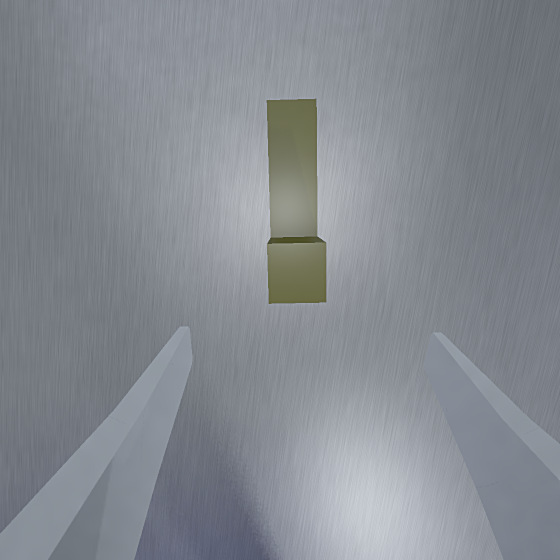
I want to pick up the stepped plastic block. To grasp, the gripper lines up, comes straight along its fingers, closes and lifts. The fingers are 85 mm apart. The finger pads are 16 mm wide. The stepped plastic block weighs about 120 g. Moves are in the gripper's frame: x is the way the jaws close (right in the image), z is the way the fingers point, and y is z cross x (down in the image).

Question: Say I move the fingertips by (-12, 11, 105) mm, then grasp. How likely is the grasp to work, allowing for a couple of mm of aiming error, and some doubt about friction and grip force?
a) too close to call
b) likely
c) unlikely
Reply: b

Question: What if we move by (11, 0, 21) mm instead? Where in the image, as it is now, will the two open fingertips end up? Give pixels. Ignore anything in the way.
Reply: (229, 313) and (436, 318)

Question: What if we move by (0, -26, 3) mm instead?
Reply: (187, 274) and (438, 280)

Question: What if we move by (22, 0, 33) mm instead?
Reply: (257, 301) and (452, 306)

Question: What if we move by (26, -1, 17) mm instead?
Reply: (266, 319) and (480, 324)
